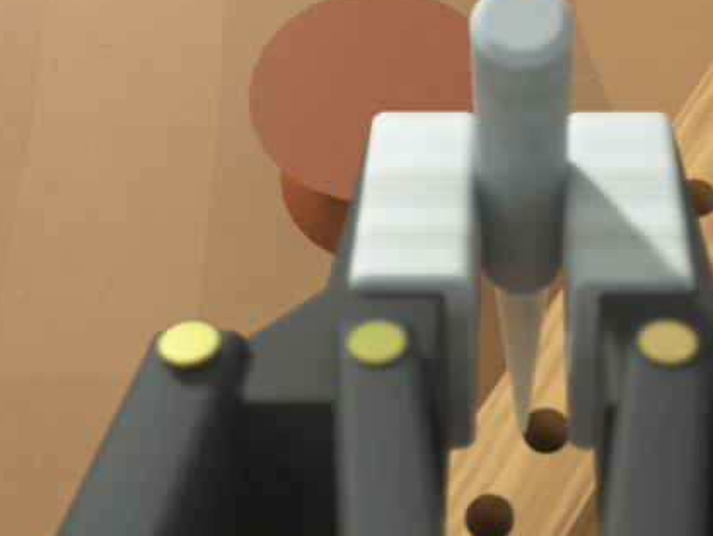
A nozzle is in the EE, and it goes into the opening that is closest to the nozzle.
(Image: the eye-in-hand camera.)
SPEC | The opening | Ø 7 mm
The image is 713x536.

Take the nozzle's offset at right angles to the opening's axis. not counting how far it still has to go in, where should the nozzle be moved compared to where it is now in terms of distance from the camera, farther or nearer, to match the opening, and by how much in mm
farther, 3.0 mm
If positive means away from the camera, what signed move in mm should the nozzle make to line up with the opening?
+3.0 mm
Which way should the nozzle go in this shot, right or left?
It should go right.
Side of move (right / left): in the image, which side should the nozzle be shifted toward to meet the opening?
Right
